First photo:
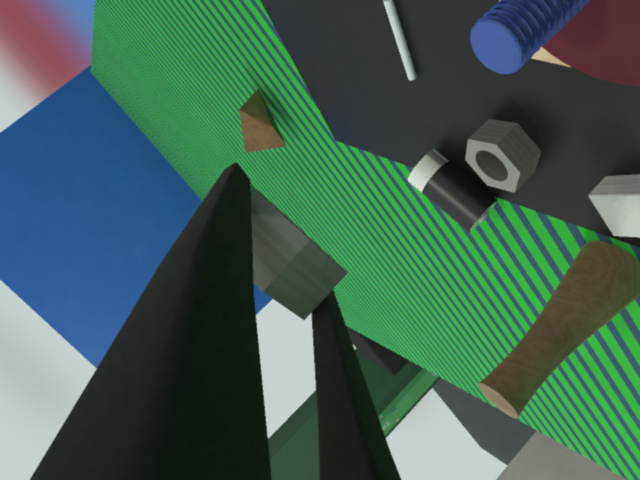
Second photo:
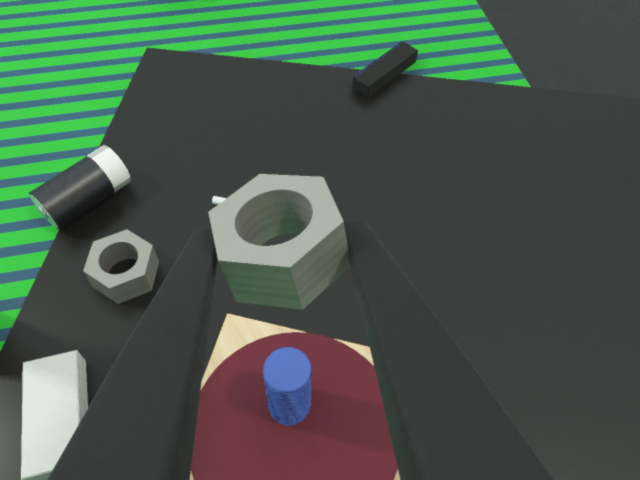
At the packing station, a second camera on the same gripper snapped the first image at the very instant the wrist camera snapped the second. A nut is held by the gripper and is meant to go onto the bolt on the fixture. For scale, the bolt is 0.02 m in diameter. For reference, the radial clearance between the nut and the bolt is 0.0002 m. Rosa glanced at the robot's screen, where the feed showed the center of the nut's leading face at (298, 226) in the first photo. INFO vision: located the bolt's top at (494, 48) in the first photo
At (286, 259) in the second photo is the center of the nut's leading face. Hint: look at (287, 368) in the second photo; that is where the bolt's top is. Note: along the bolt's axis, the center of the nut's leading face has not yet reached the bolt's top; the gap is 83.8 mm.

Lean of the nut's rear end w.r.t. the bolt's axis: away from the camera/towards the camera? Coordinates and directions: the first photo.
Away
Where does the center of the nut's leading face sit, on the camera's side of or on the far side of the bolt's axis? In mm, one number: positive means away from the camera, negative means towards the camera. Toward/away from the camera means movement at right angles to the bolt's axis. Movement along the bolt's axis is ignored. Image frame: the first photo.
-2
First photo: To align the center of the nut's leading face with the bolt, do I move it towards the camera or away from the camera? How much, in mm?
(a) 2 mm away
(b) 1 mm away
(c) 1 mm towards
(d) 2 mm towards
a
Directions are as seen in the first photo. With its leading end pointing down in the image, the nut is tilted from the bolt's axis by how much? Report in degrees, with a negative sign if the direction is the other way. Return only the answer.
-4.8
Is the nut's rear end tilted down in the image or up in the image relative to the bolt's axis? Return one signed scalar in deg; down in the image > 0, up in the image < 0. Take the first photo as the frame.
+4.8
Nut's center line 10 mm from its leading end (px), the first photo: (273, 254)
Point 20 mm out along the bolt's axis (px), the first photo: (451, 88)
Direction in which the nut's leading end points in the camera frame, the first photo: [0.67, -0.74, 0.00]
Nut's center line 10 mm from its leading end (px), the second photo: (279, 235)
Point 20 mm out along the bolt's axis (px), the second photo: (286, 348)
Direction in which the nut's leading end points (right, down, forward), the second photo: [0.16, 0.68, 0.72]
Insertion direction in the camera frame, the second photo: [-0.02, 0.57, 0.82]
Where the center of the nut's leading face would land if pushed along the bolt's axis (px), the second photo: (291, 373)
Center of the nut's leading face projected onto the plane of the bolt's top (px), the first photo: (496, 43)
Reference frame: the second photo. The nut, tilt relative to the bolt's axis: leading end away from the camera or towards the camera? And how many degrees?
9.7 degrees towards
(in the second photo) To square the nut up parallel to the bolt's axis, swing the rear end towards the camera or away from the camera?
Towards
